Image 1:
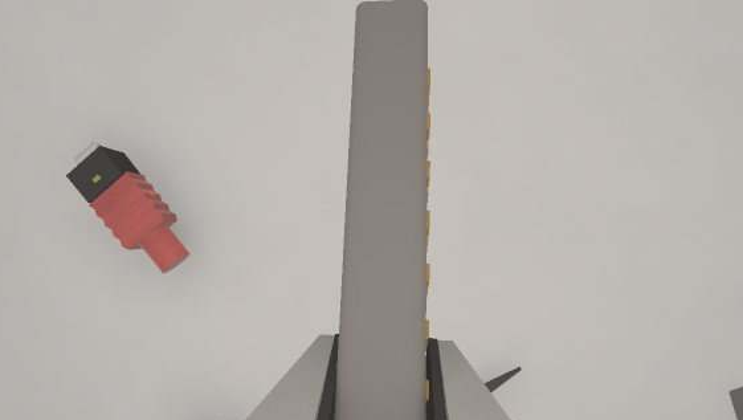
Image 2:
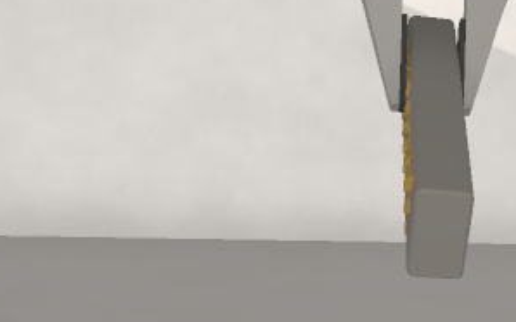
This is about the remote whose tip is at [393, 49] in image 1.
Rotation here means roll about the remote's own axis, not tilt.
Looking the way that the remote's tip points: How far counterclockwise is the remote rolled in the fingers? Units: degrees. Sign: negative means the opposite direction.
3
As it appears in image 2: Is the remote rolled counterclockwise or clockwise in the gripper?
clockwise
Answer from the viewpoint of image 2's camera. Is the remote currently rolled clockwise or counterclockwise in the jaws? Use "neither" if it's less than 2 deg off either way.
clockwise
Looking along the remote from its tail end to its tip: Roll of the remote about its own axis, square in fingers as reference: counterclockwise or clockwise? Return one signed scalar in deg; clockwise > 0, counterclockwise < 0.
-3
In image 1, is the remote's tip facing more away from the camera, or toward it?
away
